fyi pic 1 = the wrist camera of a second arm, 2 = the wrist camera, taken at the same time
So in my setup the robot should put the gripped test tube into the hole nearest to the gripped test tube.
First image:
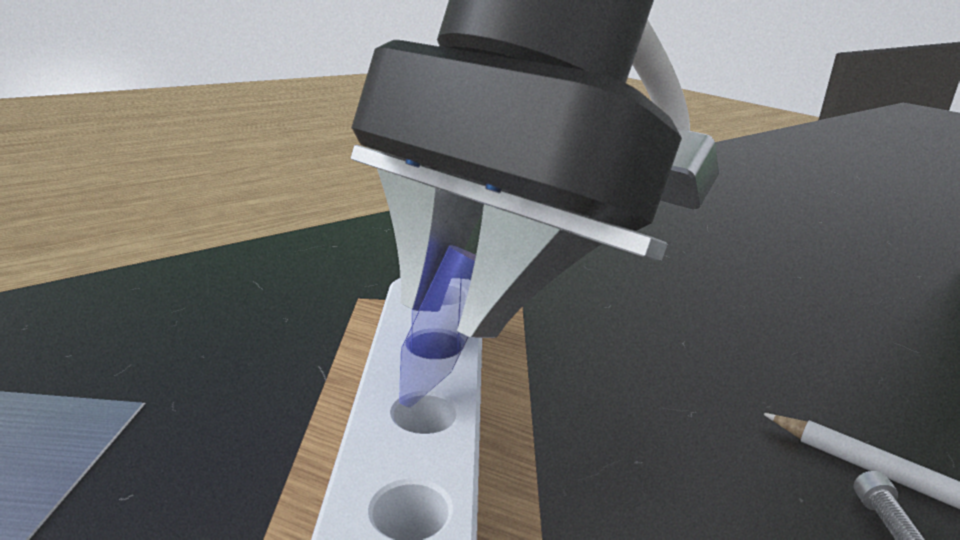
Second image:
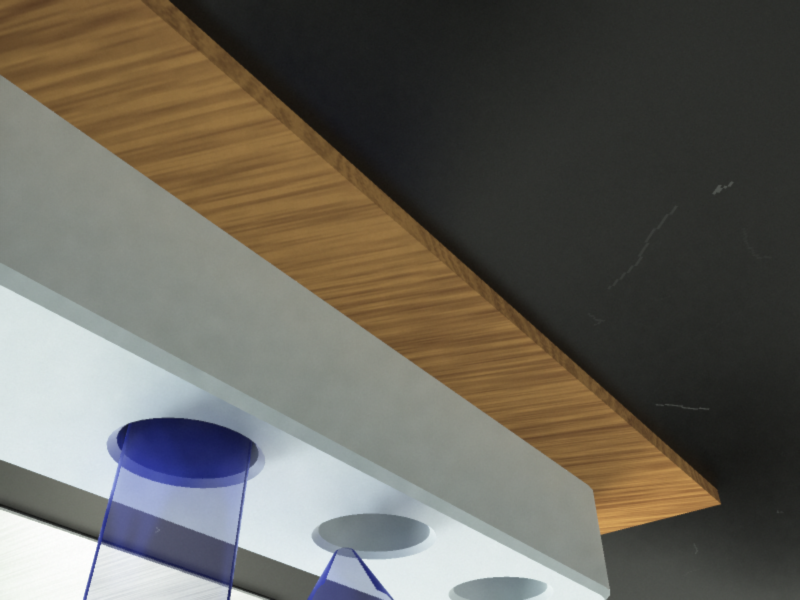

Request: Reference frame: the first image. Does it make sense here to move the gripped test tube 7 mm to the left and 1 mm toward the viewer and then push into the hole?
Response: Not yet. That move goes the wrong way. Swing the gripped test tube's tail end 24.3° to the left and 15.7° toward the viewer, pivoting on its tip. Move the gripped test tube 7 mm to the right and 1 mm toward the viewer. Then slide it straight in.
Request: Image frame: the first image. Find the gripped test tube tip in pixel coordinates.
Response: (405, 403)
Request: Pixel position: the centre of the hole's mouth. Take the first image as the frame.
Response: (425, 411)
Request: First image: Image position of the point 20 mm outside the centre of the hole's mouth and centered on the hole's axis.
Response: (425, 363)
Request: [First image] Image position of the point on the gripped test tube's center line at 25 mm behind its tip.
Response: (435, 341)
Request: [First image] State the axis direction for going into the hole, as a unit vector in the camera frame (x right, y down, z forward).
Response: [-0.05, 0.90, 0.43]
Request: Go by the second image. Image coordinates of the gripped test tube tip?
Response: (344, 557)
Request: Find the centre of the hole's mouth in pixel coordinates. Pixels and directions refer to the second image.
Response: (374, 538)
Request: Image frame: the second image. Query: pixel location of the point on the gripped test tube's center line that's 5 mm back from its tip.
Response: (346, 575)
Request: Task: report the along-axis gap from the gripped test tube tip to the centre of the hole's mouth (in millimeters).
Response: 2
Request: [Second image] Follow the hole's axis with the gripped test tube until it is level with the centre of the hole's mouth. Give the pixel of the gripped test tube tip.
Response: (345, 545)
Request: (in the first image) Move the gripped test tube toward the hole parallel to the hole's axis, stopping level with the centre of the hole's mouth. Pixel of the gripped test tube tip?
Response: (405, 409)
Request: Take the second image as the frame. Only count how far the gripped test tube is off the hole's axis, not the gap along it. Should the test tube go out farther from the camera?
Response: No
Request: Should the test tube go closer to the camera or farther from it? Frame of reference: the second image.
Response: Closer
